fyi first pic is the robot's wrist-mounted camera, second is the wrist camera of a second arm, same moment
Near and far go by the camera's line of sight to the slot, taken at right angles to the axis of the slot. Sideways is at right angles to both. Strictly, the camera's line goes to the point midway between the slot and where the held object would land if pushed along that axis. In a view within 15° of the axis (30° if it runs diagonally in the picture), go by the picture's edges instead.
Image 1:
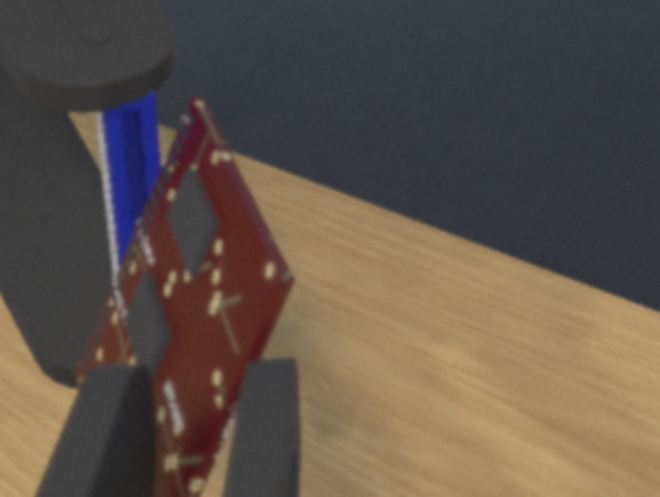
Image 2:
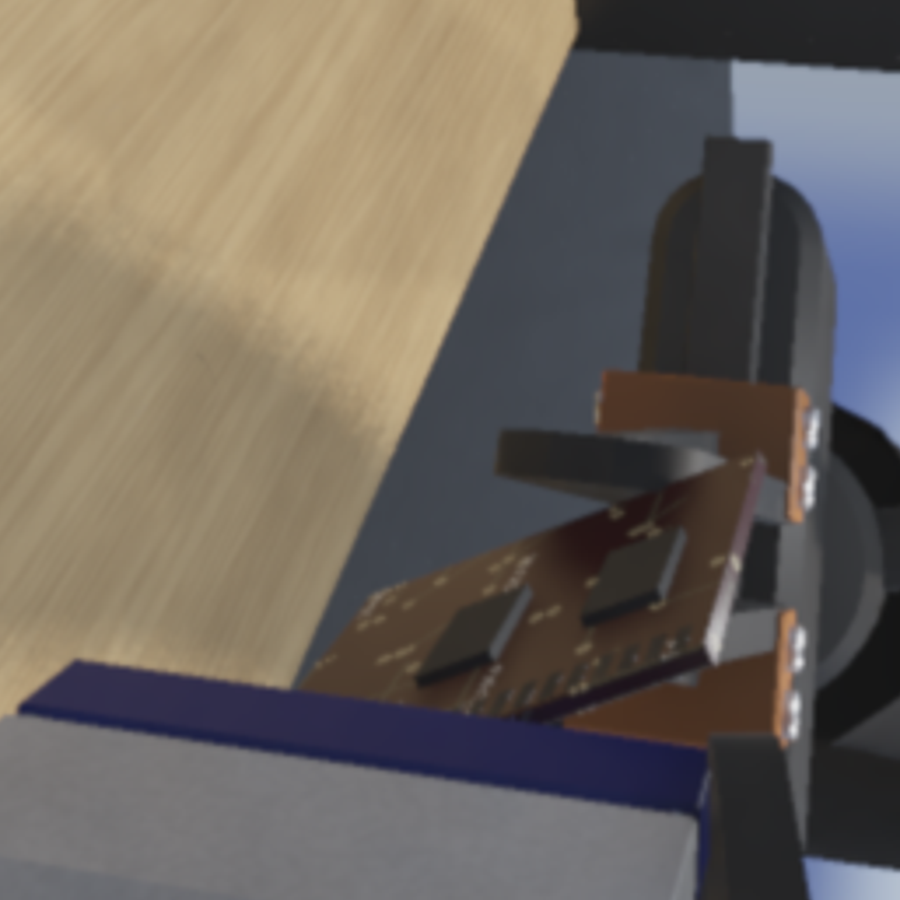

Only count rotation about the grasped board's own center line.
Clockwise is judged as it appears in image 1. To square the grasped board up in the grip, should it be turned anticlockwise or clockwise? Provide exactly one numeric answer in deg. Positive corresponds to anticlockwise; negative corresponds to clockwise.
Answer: 26.5
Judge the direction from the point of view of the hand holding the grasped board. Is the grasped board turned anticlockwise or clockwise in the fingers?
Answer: clockwise
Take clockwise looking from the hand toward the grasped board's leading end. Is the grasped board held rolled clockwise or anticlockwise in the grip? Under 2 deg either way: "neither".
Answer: clockwise
